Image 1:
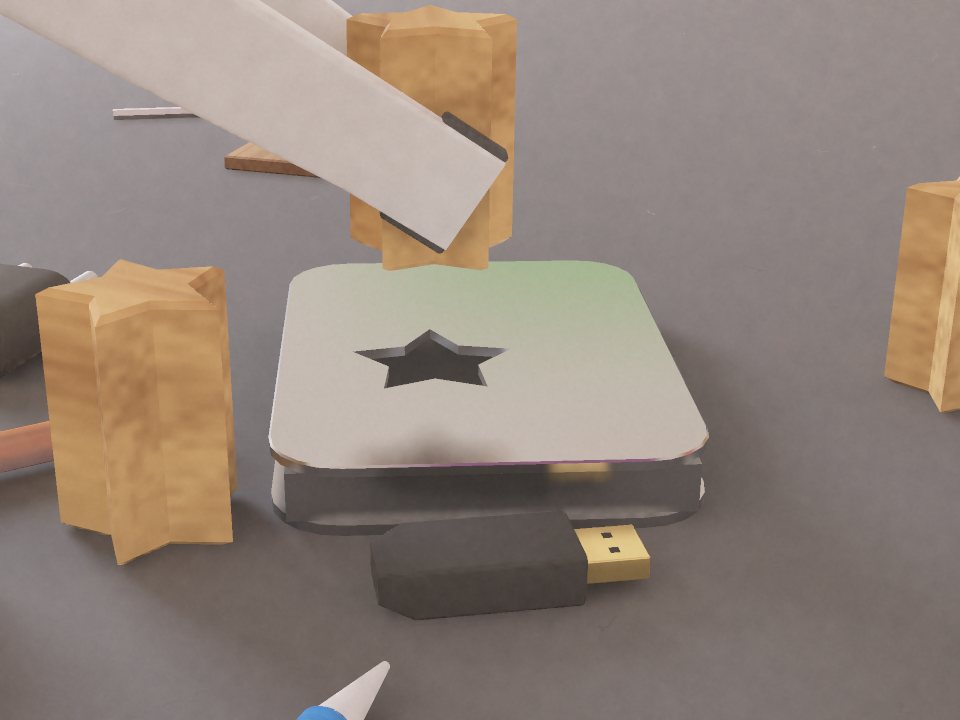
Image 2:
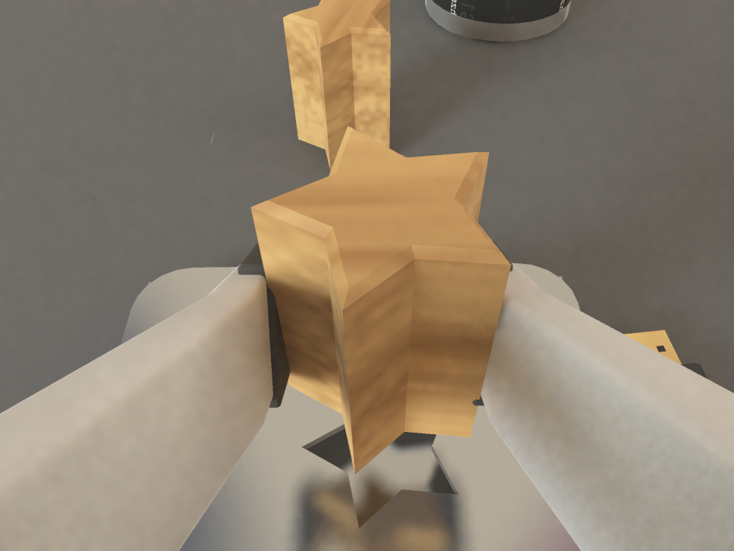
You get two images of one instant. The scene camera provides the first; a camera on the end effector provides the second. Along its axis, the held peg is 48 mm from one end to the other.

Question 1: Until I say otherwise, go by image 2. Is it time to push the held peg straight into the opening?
Yes. It's lined up and straight, so guide it straight in.
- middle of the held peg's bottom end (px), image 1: [432, 250]
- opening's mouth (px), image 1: [433, 360]
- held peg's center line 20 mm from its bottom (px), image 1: [432, 157]
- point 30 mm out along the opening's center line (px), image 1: [432, 226]
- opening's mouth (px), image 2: [385, 446]
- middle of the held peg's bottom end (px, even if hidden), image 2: [385, 388]
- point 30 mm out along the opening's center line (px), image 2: [386, 373]
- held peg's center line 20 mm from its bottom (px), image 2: [386, 325]
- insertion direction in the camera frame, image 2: [0.02, 0.64, 0.77]
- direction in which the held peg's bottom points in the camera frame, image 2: [0.02, 0.65, 0.76]
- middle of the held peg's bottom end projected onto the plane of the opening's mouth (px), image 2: [385, 446]
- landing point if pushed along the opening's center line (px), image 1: [433, 360]
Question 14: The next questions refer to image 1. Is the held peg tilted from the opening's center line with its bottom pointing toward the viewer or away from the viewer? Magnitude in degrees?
0 degrees
